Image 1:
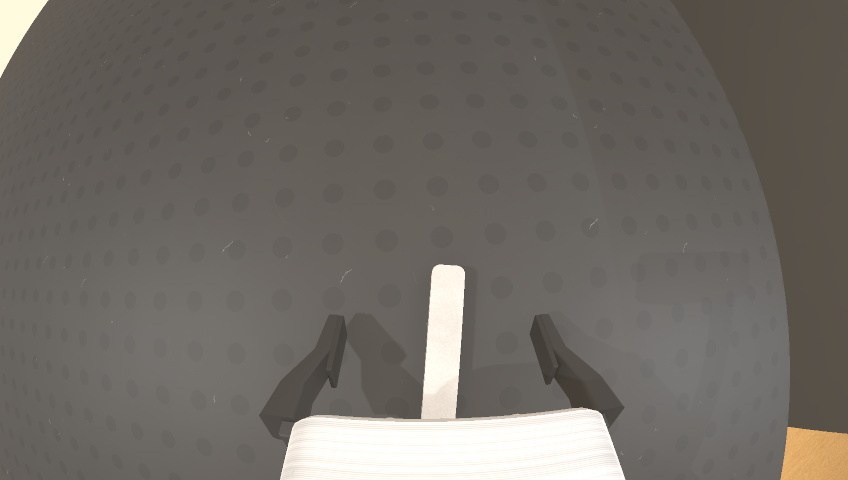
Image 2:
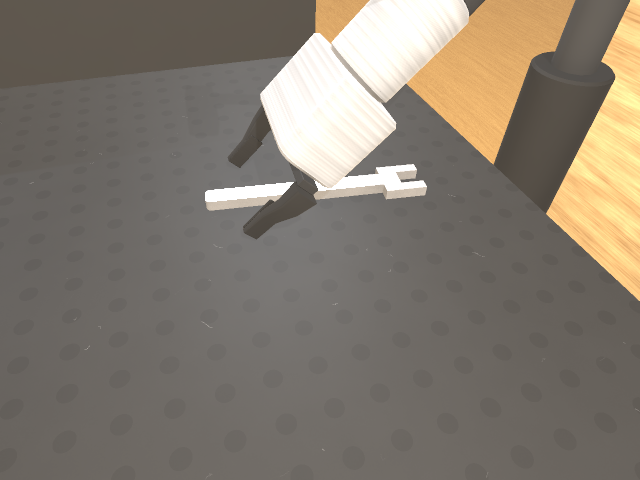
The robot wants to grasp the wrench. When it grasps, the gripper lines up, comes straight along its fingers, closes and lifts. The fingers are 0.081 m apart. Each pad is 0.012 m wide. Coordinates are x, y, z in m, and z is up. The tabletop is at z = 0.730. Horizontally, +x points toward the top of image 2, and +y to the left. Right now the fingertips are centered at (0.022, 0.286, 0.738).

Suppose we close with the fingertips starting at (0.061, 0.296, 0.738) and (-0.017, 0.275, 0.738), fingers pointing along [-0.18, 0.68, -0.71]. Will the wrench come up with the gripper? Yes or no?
Yes
